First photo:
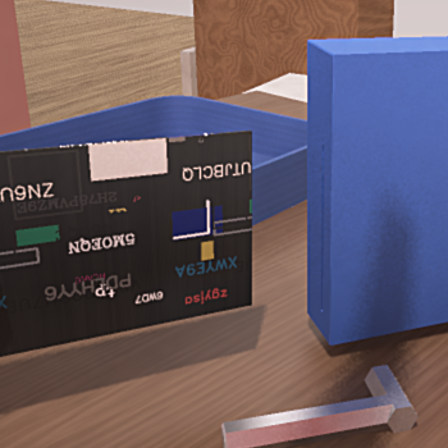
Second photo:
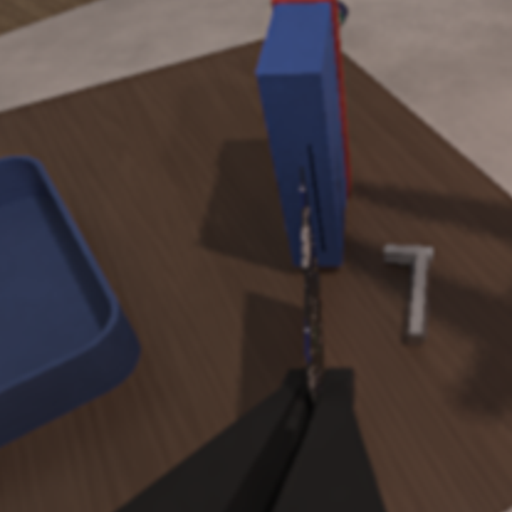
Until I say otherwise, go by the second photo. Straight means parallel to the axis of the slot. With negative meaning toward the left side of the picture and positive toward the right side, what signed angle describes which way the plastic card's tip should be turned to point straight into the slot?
+6°

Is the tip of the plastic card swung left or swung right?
It's swung left.

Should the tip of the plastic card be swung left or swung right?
It should be swung right.

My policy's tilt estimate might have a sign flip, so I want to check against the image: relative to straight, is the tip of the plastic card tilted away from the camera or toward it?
The tip is tilted away from the camera.

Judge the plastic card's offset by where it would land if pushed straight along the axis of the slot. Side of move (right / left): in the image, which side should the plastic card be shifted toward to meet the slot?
Right

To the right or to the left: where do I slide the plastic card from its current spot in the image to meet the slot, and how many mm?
To the right, 1.4 mm

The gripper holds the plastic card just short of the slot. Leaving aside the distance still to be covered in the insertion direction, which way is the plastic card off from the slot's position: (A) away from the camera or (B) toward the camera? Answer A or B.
B

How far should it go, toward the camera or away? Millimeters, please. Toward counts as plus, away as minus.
-6.0 mm

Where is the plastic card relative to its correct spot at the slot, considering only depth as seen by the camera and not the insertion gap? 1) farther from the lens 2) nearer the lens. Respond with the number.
2
